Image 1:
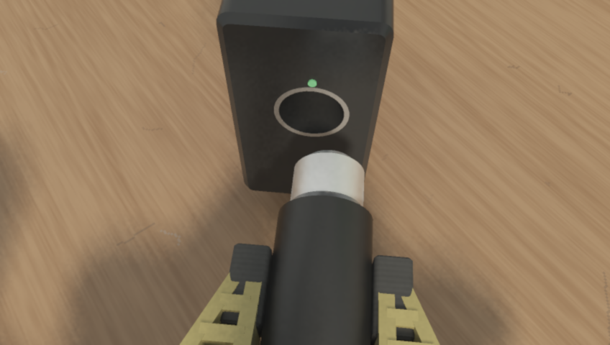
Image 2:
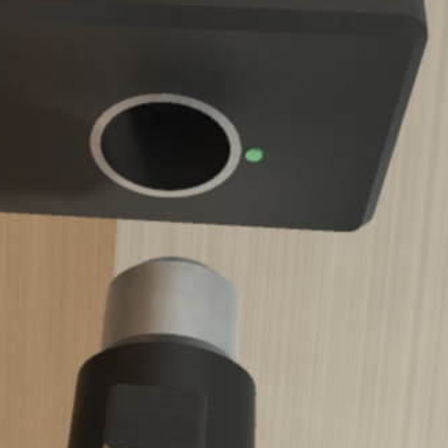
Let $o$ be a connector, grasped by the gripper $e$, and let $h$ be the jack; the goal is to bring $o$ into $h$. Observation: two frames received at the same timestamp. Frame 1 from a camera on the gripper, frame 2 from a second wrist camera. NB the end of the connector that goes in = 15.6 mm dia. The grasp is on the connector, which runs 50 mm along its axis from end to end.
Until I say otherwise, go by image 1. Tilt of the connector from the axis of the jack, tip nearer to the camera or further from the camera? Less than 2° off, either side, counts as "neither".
neither
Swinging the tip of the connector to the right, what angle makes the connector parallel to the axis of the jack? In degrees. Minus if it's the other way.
0.0
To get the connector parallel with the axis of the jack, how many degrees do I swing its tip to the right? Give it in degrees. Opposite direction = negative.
0.0
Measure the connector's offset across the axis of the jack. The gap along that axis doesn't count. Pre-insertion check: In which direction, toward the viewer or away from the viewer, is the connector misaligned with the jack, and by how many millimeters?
Toward the viewer, 2.4 mm
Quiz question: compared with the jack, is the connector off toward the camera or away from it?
Toward it
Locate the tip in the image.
(329, 164)
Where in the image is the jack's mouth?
(311, 113)
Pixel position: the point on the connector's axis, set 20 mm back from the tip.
(323, 245)
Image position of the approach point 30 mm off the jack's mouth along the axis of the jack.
(299, 221)
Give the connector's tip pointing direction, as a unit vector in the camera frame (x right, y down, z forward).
[0.09, -0.83, 0.54]
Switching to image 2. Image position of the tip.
(174, 283)
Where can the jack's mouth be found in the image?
(165, 148)
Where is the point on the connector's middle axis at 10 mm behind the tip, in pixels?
(168, 356)
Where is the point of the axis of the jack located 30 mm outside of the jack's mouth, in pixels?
(144, 360)
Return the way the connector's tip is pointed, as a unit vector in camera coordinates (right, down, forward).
[0.09, -0.83, 0.54]
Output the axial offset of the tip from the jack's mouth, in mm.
16.2
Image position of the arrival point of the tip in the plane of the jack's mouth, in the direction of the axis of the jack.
(182, 178)
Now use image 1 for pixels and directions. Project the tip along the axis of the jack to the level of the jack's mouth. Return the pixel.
(334, 109)
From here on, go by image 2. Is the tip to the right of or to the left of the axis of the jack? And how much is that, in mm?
2.6 mm right
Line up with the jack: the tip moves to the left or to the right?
left
